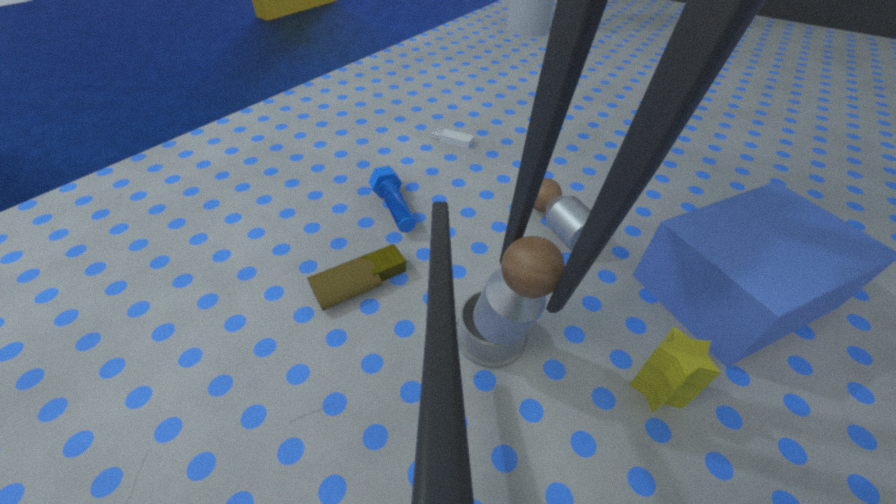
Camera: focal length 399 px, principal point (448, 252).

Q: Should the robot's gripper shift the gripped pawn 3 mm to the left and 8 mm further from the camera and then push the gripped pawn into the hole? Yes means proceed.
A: No. Swing the gripped pawn's back end 10.1 deg to the left and 7.3 deg further from the camera, pivoting on its leading end. Then make that move, and slide it straight in.
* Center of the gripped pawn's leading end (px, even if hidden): (500, 318)
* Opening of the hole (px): (494, 315)
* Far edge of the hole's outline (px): (498, 291)
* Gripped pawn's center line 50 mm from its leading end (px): (538, 257)
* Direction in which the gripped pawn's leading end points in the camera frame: [-0.16, 0.56, 0.81]
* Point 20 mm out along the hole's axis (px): (498, 289)
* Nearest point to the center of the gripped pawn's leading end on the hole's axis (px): (495, 304)
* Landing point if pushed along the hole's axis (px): (498, 329)
